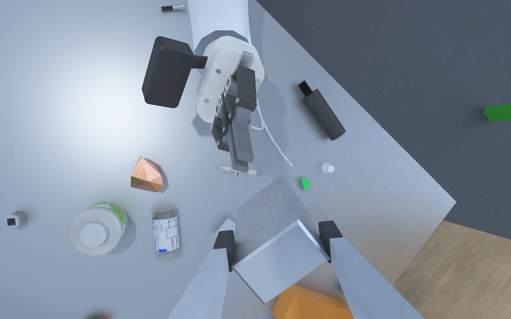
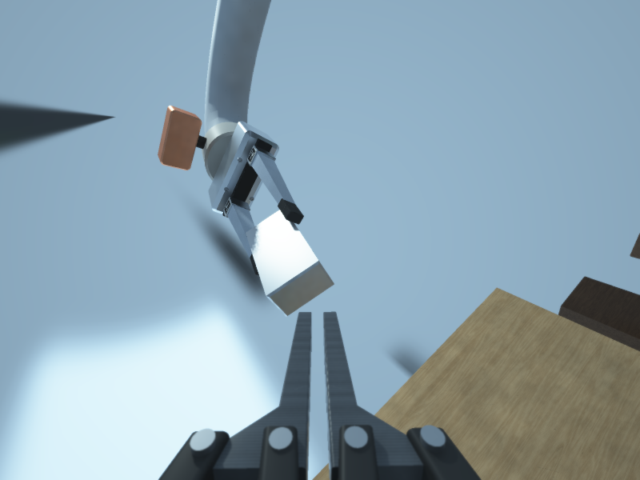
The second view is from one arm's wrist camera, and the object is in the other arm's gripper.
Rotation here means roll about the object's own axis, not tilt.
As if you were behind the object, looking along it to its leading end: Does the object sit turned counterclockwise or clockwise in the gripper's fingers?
counterclockwise
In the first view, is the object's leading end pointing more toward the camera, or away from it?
away
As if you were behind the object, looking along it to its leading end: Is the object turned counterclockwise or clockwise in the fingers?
counterclockwise
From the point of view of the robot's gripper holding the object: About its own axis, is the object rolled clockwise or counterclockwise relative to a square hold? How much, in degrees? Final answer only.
counterclockwise, 32°
